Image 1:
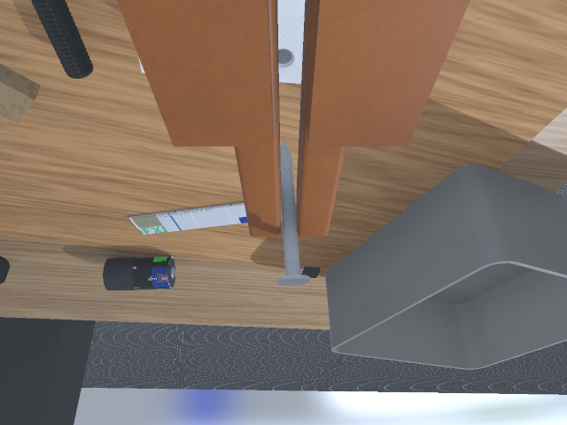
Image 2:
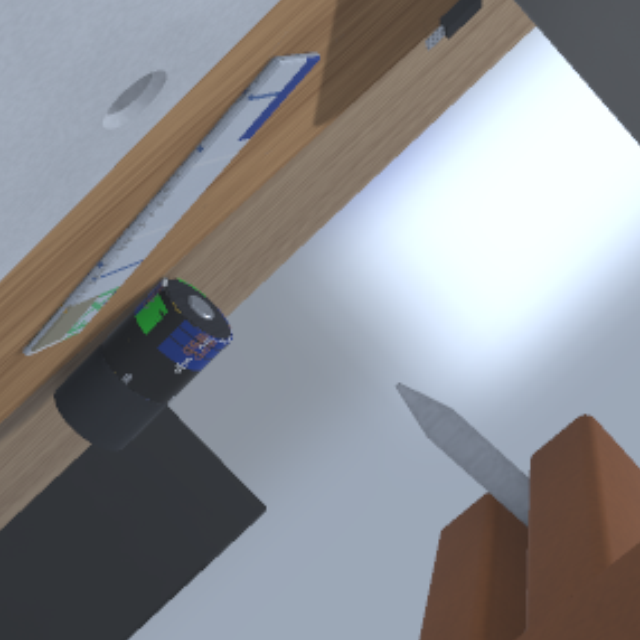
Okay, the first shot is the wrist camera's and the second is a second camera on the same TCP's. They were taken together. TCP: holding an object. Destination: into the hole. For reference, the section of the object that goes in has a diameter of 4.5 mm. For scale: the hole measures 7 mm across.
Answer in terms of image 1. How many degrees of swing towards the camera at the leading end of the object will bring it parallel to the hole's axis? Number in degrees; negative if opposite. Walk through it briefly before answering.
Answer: Leading end at (284, 140)
30 mm back along its center line: (289, 222)
If it were straight, that would be at (286, 213)
The difference has a component of 10.6 px farther from the camera
At about 1.76 px/mm, that's 10.6 / 1.76 = 6.0 mm
Its back end leans asin(6.0 / 30) = 12° that way, so its leading end points closer to the camera
Answer: -12

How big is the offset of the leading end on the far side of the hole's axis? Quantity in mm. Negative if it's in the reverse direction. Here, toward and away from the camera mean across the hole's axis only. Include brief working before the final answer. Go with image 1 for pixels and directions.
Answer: Image 1: leading end at (284, 140), hole at (283, 58)
Image 2: leading end at (397, 384), hole at (135, 100)
Let g be the gap along the axis, d the offset away from image 1's camera, and s the offset to the right in image 1
s ≈ -0.7 mm
In image 1 it looks 26.4 mm out along the axis: 0.61 g + 0.8 d = 26.4
In image 2 it looks 40.6 mm out along the axis: 0.96 g + 0.28 d - 0.09 s = 40.6
Solving: g = 41.9 mm, d = 1.0 mm
Answer: 1.0

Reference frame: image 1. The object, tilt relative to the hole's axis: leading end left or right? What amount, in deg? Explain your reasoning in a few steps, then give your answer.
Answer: Leading end at (284, 140)
30 mm back along its center line: (289, 222)
If it were straight, that would be at (286, 213)
The difference has a component of 2.5 px right
At about 3.22 px/mm, that's 2.5 / 3.22 = 0.8 mm
Its back end leans asin(0.8 / 30) = 2° that way, so its leading end points left
Answer: Left, 2°
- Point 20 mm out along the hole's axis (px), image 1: (284, 93)
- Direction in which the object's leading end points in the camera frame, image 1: [-0.06, -0.93, 0.37]
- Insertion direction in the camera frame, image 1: [-0.03, -0.84, 0.55]
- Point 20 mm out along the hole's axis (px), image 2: (263, 237)
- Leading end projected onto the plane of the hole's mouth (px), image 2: (135, 105)
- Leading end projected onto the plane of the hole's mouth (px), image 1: (281, 60)

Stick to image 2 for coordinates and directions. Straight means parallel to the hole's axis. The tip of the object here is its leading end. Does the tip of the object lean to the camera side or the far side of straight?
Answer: It leans to the camera side, by 11°.

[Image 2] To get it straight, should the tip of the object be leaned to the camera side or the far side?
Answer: Lean it 11° to the far side.
